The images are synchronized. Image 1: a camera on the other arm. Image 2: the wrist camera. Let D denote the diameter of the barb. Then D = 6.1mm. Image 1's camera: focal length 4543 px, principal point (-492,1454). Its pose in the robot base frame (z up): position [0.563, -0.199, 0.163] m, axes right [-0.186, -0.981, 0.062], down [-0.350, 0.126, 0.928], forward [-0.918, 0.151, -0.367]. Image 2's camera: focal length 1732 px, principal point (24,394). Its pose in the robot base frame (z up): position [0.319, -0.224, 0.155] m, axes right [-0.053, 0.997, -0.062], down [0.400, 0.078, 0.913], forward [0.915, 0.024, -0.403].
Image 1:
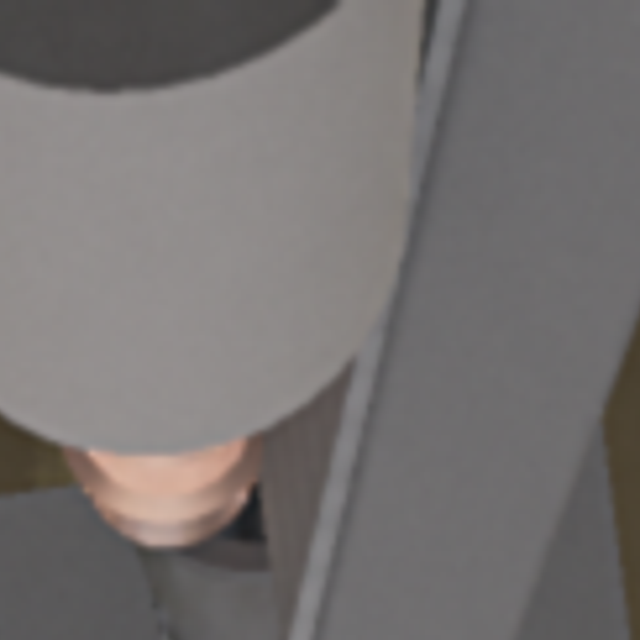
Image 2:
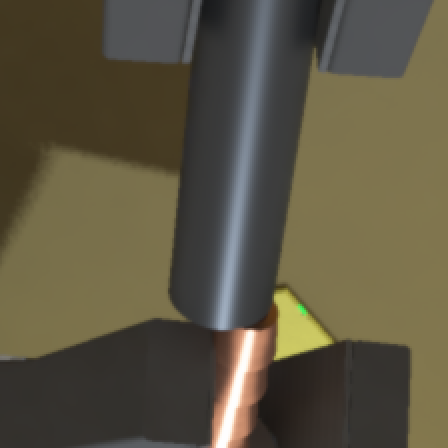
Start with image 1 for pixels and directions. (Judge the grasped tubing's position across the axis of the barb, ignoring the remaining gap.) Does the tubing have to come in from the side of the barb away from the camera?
Yes

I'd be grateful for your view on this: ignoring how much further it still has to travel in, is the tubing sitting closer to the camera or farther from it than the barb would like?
farther

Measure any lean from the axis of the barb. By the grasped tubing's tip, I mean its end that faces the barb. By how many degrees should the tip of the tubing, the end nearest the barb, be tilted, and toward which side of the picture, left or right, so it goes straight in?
2.9° to the right

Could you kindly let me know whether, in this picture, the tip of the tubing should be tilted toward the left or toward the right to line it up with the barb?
The tip should be tilted toward the right.

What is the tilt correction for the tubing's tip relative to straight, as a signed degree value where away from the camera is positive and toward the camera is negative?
+5.1°

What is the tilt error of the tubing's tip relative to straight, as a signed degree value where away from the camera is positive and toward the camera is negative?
-5.1°
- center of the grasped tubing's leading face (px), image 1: (256,431)
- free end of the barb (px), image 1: (170,467)
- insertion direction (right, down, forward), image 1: [-0.16, -0.10, -0.98]
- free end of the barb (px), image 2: (250,309)
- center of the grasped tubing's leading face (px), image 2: (220,295)
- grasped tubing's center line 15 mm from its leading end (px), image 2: (239,154)
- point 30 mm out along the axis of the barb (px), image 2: (322,28)
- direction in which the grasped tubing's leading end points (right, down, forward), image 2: [-0.01, 0.69, 0.73]
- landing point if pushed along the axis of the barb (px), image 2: (219,299)
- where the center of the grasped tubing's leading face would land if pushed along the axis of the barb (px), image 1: (256,426)
